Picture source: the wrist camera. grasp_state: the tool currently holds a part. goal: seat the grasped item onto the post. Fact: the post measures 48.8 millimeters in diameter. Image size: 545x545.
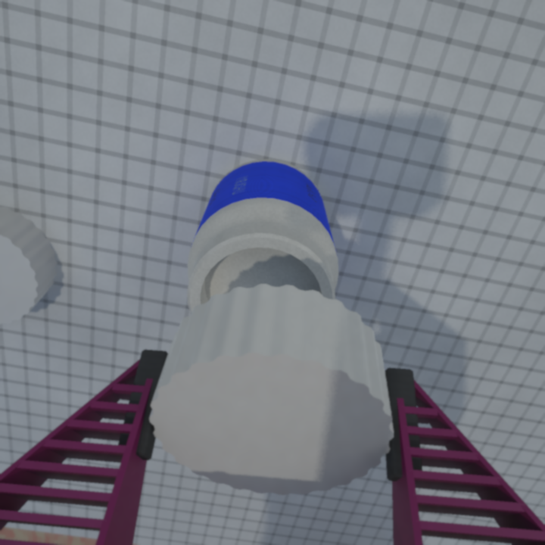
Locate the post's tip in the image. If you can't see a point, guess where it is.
x=261, y=302

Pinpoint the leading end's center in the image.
x=276, y=364

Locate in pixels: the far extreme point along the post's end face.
x=259, y=358

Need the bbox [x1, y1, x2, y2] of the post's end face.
[189, 237, 332, 358]

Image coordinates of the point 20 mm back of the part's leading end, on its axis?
x=270, y=431

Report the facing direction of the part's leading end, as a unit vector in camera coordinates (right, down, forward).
[0.07, -0.61, 0.79]

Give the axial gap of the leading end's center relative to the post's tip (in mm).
31 mm

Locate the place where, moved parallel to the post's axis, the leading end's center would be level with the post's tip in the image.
x=276, y=301

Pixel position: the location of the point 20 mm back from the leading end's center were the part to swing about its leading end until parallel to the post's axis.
x=275, y=422

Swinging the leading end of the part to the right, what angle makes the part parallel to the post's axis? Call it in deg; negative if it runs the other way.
-3

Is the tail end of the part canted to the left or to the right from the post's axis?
left

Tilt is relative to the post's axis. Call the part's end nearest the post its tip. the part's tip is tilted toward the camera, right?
yes

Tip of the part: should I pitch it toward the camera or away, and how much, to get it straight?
Away, 10°

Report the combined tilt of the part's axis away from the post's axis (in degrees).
10 degrees
